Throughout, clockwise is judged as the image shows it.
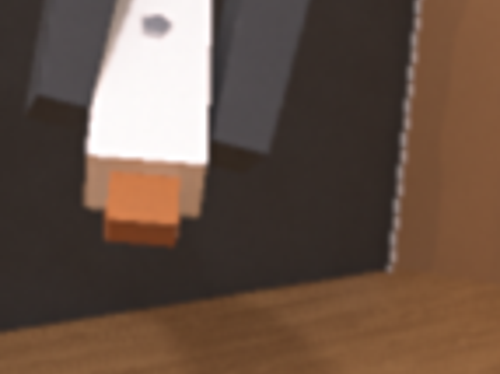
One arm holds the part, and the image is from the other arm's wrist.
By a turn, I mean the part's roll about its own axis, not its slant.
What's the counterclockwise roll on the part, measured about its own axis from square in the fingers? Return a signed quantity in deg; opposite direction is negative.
13.6
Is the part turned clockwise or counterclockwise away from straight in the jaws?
counterclockwise
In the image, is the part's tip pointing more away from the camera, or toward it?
toward
